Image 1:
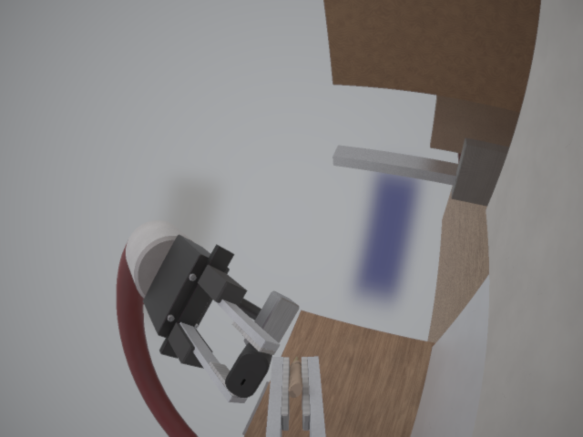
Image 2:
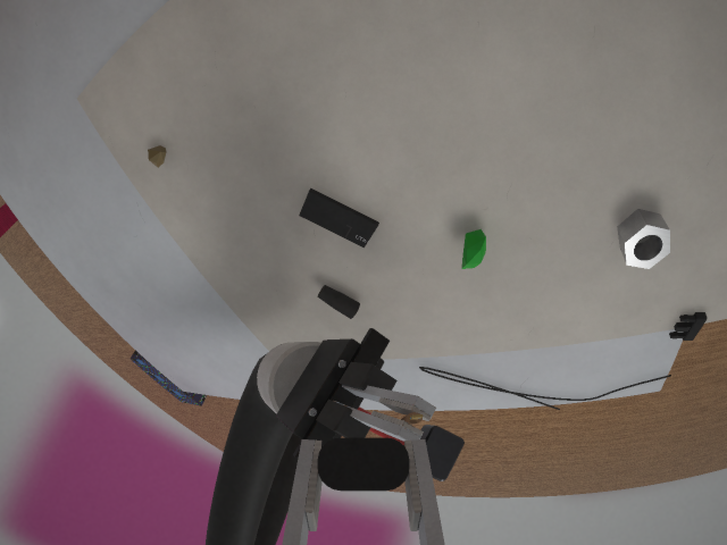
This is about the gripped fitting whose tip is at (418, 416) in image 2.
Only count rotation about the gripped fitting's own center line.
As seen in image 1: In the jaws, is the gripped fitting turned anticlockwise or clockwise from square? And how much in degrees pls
clockwise, 29°
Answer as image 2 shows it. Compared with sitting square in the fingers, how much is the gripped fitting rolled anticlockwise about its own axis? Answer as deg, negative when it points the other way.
29
